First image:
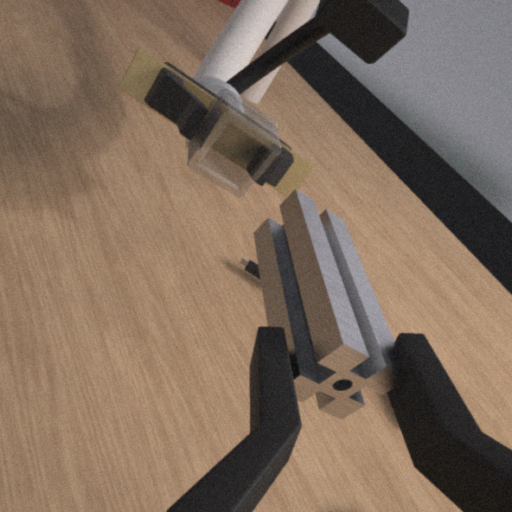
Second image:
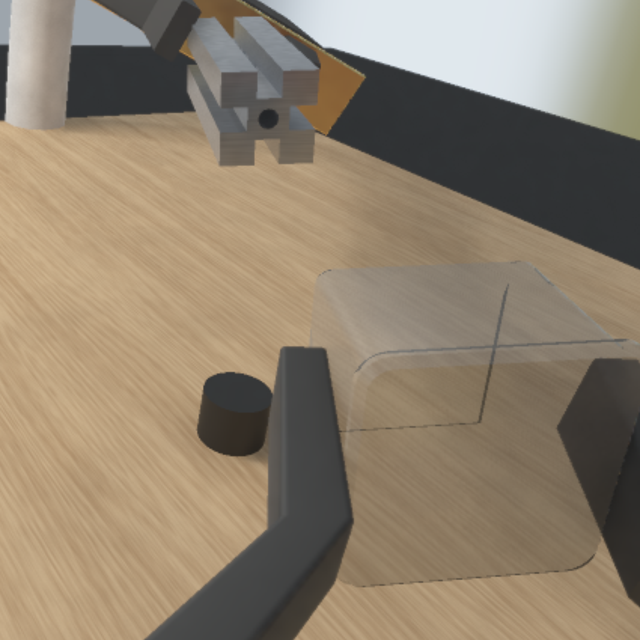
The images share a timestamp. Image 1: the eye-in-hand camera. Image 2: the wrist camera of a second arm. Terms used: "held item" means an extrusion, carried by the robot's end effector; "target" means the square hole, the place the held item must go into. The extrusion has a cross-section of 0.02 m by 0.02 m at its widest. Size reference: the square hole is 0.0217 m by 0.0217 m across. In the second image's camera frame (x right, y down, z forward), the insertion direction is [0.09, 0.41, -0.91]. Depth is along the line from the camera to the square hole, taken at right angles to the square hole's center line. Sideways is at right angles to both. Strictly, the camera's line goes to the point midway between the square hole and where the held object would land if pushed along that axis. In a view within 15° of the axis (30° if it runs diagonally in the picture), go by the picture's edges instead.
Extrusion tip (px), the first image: [297, 226]
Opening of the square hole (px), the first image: [233, 157]
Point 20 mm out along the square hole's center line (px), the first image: [236, 181]
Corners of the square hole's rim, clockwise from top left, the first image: [228, 124], [269, 151], [238, 187], [199, 163]
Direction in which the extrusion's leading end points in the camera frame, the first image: [0.01, -0.64, 0.77]
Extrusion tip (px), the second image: [268, 119]
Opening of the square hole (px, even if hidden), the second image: [412, 359]
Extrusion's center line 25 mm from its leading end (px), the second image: [246, 87]
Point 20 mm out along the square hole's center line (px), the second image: [368, 290]
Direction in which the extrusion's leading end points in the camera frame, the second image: [0.09, 0.41, -0.91]
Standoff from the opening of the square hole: 6.35 cm
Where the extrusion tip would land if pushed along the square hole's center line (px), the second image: [366, 260]
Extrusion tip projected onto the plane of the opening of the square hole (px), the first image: [273, 139]

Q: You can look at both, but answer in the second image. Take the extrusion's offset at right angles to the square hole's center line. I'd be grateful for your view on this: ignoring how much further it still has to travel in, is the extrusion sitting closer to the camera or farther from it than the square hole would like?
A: closer

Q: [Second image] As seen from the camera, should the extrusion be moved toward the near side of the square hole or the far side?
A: far

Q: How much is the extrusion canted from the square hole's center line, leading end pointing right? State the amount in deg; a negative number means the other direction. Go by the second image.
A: 0

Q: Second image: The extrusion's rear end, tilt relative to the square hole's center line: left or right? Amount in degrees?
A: 0°

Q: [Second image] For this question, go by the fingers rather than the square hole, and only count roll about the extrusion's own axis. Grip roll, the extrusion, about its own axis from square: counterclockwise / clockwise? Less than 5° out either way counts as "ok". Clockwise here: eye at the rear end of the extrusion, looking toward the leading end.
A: Clockwise

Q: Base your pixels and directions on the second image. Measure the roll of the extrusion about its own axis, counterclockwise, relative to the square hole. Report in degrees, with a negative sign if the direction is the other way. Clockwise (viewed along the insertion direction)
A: 0

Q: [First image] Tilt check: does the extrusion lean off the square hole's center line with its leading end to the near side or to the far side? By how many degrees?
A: 0°
